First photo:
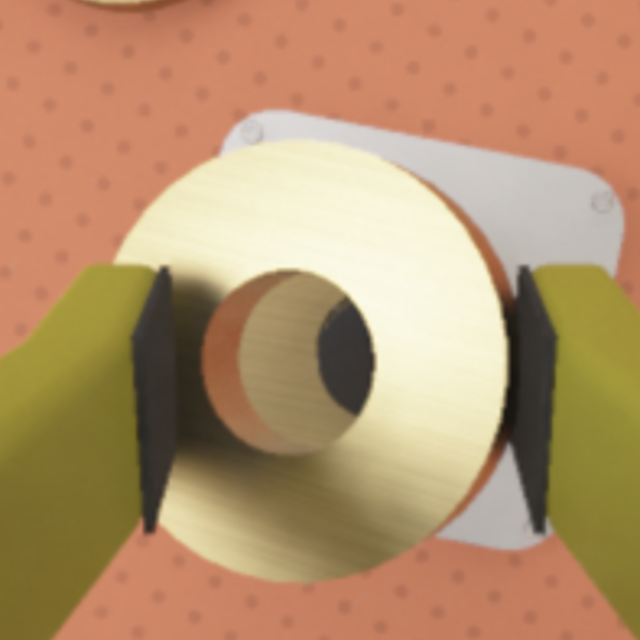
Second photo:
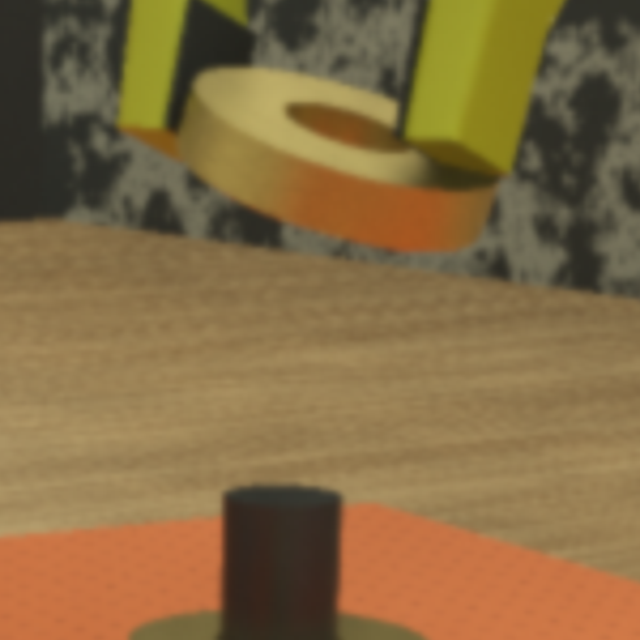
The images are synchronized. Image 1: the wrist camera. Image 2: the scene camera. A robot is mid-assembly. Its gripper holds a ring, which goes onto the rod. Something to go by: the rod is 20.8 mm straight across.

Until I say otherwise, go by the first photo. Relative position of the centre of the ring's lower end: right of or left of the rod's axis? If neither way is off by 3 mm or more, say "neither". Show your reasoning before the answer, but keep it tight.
Leading end at (319, 359), rod at (379, 359)
Gap along the axis ≈ 53.6 mm
Pushed straight on, it lands at (325, 335)
Its miss has a component of 53.9 px left
Scale that way ≈ 5.97 px/mm
Offset = 53.9 / 5.97 = 9.0 mm
Answer: Left
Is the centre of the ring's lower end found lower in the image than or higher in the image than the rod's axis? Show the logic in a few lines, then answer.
Leading end at (319, 359), rod at (379, 359)
Gap along the axis ≈ 53.6 mm
Pushed straight on, it lands at (325, 335)
Its miss has a component of 24.0 px up in the image
Scale that way ≈ 5.93 px/mm
Offset = 24.0 / 5.93 = 4.0 mm
Answer: Higher
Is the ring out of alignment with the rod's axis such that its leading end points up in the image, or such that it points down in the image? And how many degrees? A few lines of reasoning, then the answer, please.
Leading end at (319, 359)
10 mm back along its center line: (289, 361)
If it were straight, that would be at (318, 365)
The difference has a component of 4.0 px up in the image
At about 8.32 px/mm, that's 4.0 / 8.32 = 0.5 mm
Its tail end leans asin(0.5 / 10) = 3° that way, so its leading end points down in the image
Answer: 3° down
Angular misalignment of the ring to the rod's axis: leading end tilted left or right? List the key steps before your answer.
Leading end at (319, 359)
10 mm back along its center line: (289, 361)
If it were straight, that would be at (318, 365)
The difference has a component of 28.4 px left
At about 8.39 px/mm, that's 28.4 / 8.39 = 3.4 mm
Its tail end leans asin(3.4 / 10) = 20° that way, so its leading end points right
Answer: Right
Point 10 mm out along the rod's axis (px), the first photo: (381, 363)
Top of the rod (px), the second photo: (282, 495)
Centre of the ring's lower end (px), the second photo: (328, 187)
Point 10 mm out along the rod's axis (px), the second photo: (284, 438)
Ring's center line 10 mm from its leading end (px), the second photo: (346, 131)
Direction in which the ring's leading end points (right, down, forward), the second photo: [-0.24, 0.86, 0.45]
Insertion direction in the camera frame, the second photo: [0.00, 0.97, 0.23]
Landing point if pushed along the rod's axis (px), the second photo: (318, 504)
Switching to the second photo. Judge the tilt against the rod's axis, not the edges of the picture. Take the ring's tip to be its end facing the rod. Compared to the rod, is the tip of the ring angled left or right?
Left.
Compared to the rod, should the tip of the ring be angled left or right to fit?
Right.
